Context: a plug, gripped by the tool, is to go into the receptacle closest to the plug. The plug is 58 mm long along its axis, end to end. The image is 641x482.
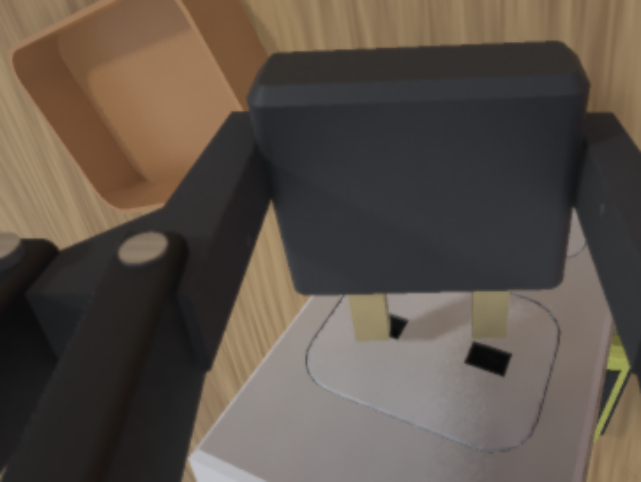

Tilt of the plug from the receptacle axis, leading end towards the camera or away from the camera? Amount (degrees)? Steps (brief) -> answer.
If it were straight, the plug would be seen about 40° from end-on
It's seen about 37° from end-on
Its rear end leans 40 - 37 = 3° towards the camera, so its leading end points away from the camera
So: 3° away
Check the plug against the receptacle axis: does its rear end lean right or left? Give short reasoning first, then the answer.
Leading end at [430, 332]
50 mm back along its center line: [418, 110]
If it were straight, that would be at [434, 101]
The difference has a component of 15.6 px left
At about 6.97 px/mm, that's 15.6 / 6.97 = 2.2 mm
Its rear end leans asin(2.2 / 50) = 3° that way, so its leading end points right
So: left
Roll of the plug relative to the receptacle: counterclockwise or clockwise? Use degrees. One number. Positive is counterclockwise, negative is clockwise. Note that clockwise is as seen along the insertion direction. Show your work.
Across its leading end, its midline runs from [357, 334] to [505, 330]
Matched to the receptacle, that would run from [364, 311] to [502, 355]
So it's rolled about 22° counterclockwise
So: 22
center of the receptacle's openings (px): [435, 340]
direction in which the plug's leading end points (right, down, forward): [0.05, 0.81, 0.58]
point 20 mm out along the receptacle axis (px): [437, 267]
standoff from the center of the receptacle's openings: 5.8 mm
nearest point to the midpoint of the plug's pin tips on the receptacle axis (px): [435, 320]
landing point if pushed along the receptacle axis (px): [430, 352]
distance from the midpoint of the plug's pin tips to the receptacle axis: 3.1 mm
